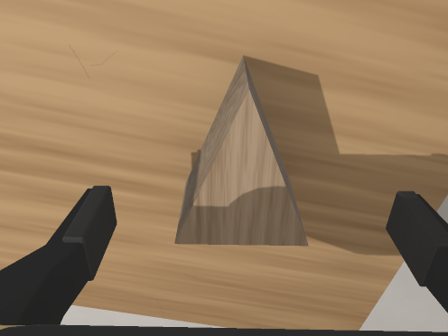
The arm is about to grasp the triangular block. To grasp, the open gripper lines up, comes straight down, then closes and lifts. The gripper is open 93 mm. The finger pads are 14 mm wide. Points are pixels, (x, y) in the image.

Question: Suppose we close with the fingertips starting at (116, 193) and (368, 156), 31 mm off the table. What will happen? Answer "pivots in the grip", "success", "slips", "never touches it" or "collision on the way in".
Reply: success
